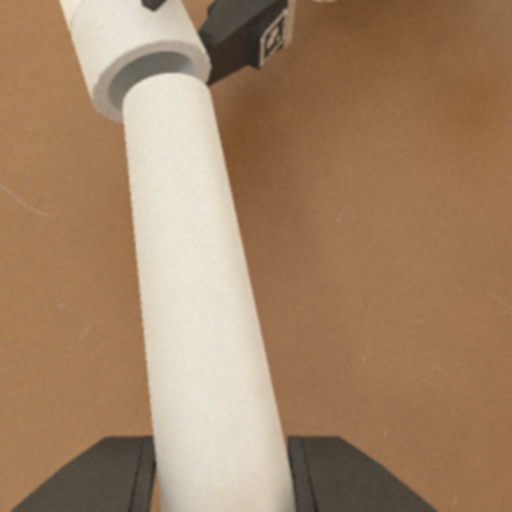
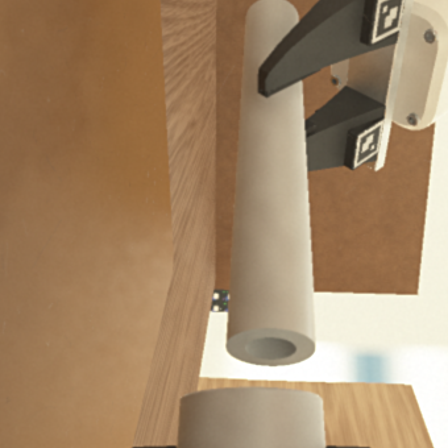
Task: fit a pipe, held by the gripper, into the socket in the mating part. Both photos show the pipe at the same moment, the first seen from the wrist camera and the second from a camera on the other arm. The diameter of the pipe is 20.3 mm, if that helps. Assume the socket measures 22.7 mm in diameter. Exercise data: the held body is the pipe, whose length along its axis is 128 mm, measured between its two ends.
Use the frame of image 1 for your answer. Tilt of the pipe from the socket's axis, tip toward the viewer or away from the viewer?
away
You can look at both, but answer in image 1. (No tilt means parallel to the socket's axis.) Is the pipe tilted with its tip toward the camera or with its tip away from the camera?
It's tilted 4° with its tip away from the camera.
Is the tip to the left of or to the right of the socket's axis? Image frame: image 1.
right
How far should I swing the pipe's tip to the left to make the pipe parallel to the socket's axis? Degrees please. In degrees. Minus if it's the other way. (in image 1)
+11
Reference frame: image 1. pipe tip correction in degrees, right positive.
-11
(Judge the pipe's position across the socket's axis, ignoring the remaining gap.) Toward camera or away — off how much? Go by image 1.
4.2 mm toward the camera.
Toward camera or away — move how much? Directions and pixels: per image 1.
4.2 mm away from the camera.
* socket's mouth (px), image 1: [152, 84]
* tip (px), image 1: [166, 103]
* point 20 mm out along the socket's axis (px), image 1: [178, 148]
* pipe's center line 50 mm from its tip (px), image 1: [199, 316]
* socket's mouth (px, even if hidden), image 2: [251, 399]
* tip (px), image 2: [270, 348]
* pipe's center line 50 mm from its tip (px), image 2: [271, 176]
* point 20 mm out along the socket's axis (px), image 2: [251, 304]
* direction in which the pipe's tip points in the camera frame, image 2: [-0.03, 0.70, -0.71]
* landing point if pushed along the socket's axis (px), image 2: [271, 398]
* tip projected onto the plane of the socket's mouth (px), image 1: [154, 71]
